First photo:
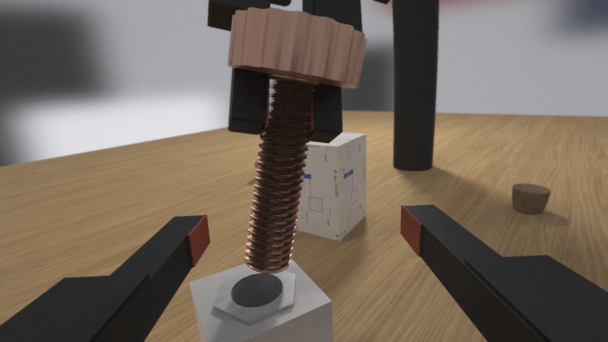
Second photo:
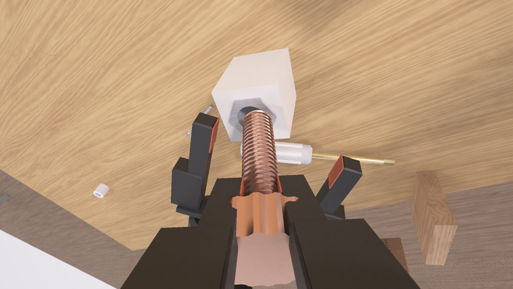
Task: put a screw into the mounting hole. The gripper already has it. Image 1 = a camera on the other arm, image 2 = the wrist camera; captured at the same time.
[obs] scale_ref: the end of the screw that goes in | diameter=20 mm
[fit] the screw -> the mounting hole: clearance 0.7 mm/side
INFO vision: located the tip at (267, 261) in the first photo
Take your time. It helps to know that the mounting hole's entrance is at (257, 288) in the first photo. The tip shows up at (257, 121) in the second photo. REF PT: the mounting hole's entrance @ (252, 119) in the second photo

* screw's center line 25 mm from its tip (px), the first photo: (275, 207)
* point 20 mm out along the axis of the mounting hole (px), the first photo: (251, 246)
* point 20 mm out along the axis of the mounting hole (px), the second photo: (245, 137)
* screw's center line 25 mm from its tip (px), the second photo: (258, 146)
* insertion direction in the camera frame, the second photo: [0.19, -0.66, 0.73]
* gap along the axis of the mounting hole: 8 mm
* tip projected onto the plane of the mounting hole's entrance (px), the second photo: (260, 114)
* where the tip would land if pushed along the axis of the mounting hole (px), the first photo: (268, 278)

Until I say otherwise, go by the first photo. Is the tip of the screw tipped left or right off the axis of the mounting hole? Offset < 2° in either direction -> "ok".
left

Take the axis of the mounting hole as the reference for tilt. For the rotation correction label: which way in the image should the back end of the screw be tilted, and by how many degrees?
Left, 12.8°

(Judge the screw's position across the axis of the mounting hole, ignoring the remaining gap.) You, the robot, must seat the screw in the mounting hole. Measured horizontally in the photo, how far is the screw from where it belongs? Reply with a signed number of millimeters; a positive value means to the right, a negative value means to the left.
+5 mm

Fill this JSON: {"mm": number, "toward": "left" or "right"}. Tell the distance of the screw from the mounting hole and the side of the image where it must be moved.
{"mm": 5, "toward": "left"}

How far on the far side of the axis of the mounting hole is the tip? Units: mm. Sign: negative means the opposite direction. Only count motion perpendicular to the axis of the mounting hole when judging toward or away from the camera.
5
